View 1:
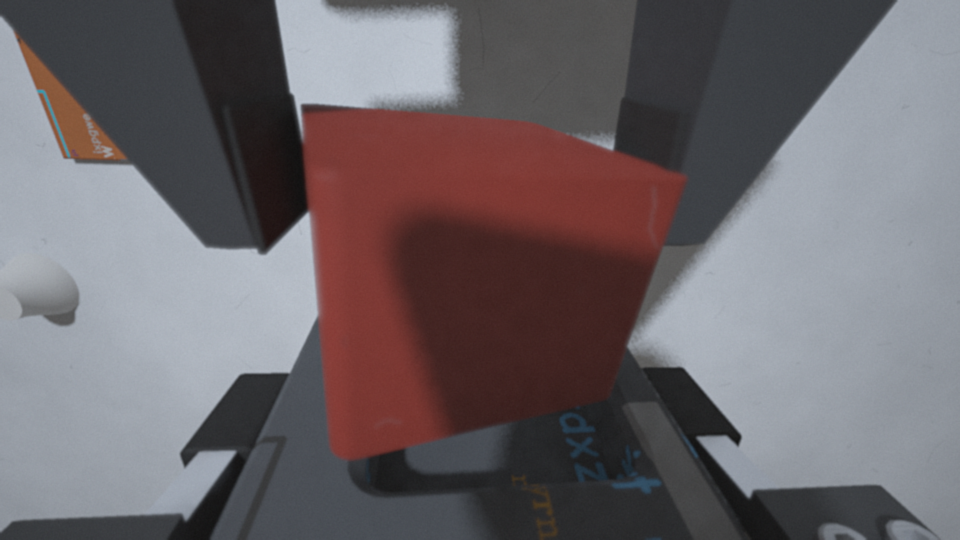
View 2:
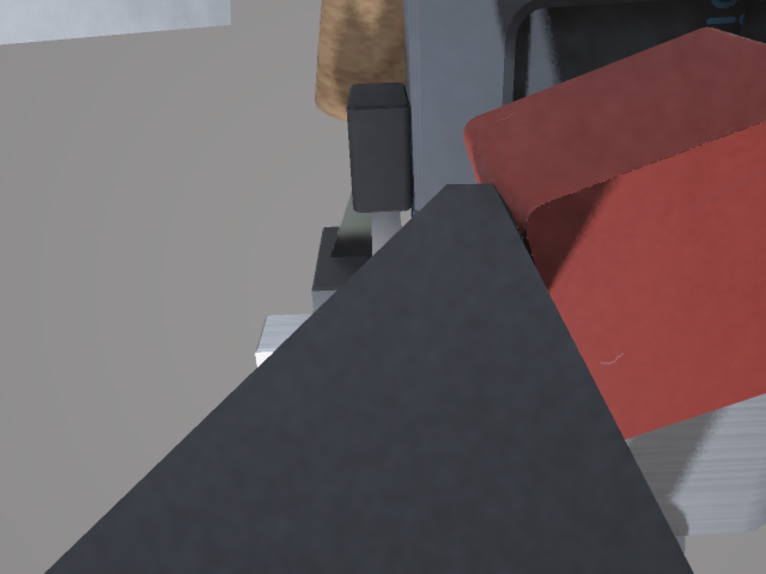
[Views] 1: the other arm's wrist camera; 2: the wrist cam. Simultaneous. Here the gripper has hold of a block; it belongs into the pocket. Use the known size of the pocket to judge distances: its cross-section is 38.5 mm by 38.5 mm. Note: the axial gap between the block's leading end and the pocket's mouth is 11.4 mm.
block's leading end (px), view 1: (448, 336)
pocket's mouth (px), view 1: (492, 375)
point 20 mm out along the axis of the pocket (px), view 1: (500, 273)
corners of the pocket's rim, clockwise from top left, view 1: (391, 315), (570, 312), (648, 468), (358, 484)
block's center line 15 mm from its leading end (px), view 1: (457, 243)
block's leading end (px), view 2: (607, 189)
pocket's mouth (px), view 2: (635, 135)
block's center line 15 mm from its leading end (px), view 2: (656, 235)
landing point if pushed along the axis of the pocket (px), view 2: (584, 161)
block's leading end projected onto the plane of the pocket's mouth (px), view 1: (448, 393)
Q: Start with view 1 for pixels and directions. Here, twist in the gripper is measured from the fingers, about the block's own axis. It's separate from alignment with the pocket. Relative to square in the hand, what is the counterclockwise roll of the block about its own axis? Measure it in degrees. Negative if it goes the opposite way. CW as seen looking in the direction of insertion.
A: 19
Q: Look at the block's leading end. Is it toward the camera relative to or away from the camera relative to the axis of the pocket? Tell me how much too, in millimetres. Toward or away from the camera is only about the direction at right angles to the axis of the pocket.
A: 4 mm toward
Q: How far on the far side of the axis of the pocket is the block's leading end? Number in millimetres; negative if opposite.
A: -4
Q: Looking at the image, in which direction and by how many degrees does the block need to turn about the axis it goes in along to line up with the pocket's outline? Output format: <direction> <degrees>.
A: clockwise 17
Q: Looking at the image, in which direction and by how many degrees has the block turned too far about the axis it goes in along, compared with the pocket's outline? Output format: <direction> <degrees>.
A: counterclockwise 17
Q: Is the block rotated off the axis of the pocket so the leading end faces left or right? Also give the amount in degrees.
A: 4° left
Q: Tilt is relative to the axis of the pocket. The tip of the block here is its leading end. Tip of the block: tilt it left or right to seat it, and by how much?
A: Right by 4°
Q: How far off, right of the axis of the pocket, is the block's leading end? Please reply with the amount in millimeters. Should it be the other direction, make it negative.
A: -7
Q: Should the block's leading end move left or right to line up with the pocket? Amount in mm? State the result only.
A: 7 mm right
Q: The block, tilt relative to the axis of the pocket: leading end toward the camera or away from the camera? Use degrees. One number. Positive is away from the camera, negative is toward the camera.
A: -1
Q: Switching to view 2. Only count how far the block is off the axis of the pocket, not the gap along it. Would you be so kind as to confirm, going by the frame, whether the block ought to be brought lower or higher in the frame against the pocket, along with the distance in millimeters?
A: Higher, 4 mm
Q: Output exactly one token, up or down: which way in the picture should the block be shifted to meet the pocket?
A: up
